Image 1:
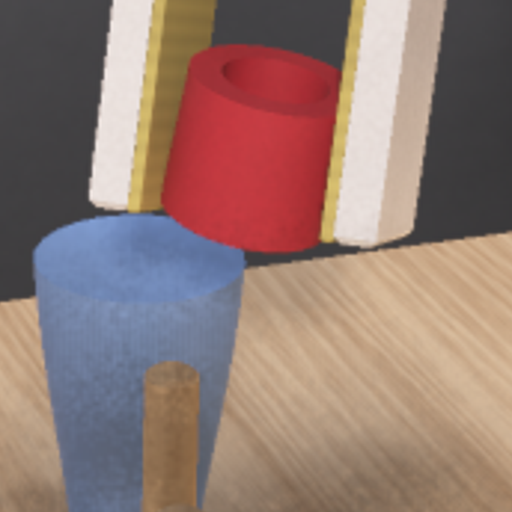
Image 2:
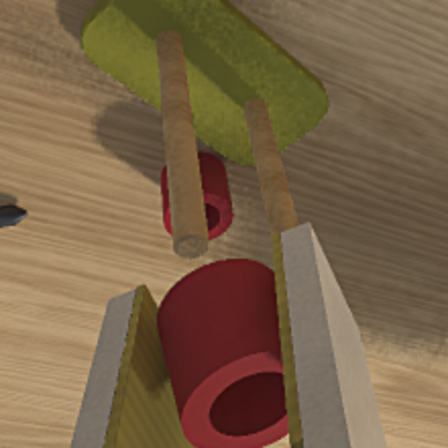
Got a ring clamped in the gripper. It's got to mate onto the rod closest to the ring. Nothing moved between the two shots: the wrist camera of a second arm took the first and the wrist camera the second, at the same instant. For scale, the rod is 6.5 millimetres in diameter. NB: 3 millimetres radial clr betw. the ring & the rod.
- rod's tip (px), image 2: [191, 249]
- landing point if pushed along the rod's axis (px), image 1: [238, 355]
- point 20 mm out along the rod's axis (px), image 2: [202, 349]
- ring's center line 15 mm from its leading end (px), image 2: [249, 391]
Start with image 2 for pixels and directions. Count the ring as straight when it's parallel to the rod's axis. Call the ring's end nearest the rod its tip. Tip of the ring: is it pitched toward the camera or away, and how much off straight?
Away, 5°
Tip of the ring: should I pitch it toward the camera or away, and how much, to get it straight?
Toward, 5°
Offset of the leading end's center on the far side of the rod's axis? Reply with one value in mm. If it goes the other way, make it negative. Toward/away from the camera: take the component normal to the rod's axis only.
-8
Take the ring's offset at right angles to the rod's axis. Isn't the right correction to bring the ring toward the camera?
No
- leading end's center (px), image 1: [243, 213]
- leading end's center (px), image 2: [220, 306]
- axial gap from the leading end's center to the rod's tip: 19 mm
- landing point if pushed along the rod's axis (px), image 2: [207, 214]
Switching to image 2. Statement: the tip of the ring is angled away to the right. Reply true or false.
false
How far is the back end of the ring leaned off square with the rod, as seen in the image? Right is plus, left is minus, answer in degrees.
9°
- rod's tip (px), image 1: [172, 371]
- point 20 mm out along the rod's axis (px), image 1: [175, 218]
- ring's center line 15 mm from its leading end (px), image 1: [272, 96]
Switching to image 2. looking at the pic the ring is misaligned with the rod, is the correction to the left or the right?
to the left
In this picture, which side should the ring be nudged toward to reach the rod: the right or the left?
It should be nudged toward the left.
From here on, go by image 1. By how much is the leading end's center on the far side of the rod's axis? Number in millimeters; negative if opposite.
5
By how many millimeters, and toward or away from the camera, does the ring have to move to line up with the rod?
5 mm toward the camera.
